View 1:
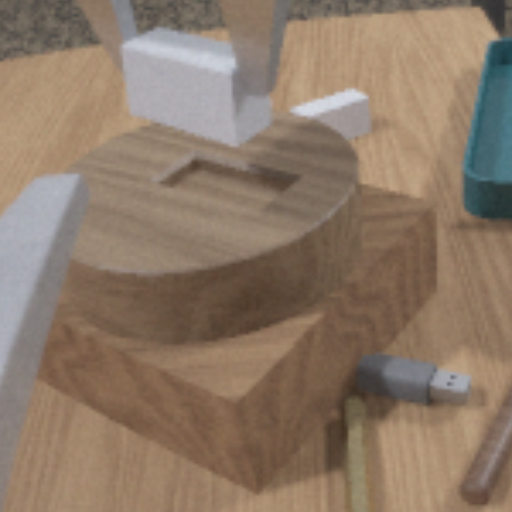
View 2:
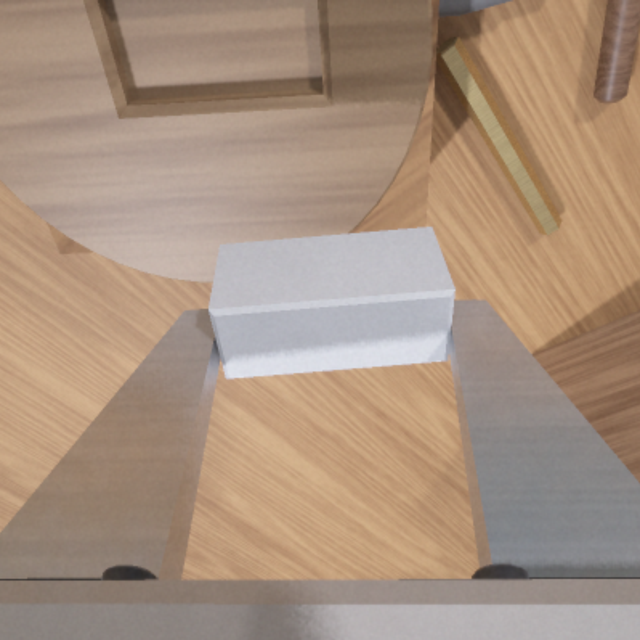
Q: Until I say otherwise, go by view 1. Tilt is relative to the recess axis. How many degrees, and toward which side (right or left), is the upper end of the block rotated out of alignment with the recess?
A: 3° to the right
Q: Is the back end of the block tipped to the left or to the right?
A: right
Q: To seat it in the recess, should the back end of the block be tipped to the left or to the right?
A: left
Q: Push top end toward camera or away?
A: away
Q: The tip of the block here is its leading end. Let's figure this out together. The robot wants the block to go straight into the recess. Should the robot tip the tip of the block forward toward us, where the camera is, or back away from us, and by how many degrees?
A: Forward toward us, 3 degrees.
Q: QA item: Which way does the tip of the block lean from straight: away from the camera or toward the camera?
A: The tip leans 3° away from the camera.
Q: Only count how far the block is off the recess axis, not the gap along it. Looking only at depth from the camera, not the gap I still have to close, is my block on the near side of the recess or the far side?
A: It's on the near side.
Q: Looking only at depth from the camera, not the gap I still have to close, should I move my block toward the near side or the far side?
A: Toward the far side.
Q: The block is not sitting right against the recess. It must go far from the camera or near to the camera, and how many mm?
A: Far from the camera, by 36.3 mm.
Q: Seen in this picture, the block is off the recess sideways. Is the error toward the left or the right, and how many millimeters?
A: Toward the left, 4.1 mm
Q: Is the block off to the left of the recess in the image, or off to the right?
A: It's off to the left.
